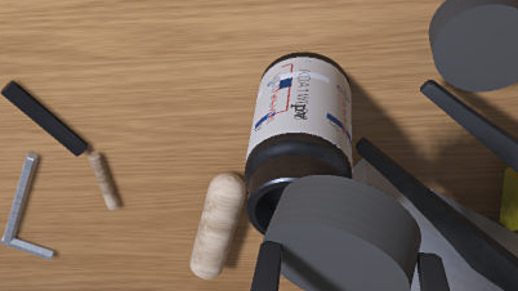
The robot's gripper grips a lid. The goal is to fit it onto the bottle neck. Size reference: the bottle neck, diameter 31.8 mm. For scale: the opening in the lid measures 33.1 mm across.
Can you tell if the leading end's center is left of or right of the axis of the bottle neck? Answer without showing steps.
right
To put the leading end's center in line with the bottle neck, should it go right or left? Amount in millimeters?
15.7 mm left
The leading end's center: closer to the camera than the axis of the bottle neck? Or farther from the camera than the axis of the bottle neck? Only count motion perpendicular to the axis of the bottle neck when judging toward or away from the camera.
closer
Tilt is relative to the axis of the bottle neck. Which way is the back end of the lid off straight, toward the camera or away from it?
Away from the camera, by 10°.
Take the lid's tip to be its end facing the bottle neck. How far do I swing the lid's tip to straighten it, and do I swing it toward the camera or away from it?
10°, away from the camera
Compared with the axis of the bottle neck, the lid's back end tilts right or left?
left
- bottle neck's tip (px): (294, 214)
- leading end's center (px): (349, 220)
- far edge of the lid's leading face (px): (348, 256)
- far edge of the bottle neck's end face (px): (294, 245)
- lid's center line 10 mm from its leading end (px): (338, 253)
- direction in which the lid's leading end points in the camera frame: [0.35, -0.66, 0.66]
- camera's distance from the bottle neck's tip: 20.5 cm
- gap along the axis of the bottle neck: 26.2 mm
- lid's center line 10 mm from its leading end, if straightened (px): (349, 251)
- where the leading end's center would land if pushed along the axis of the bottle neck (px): (348, 151)
